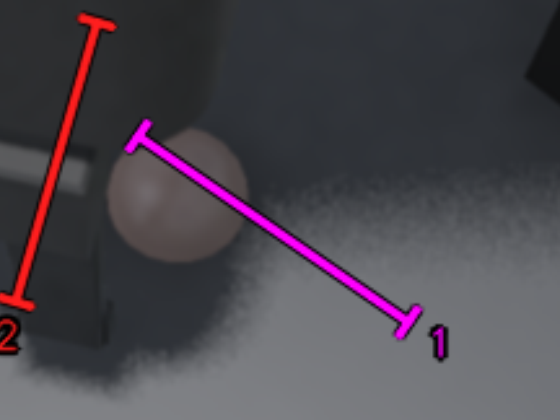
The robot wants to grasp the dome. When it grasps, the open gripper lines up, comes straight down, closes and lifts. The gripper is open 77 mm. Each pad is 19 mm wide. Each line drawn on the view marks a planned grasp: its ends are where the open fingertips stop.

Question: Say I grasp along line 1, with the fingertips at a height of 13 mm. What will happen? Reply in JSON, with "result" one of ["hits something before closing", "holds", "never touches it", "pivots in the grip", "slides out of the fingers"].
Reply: {"result": "slides out of the fingers"}
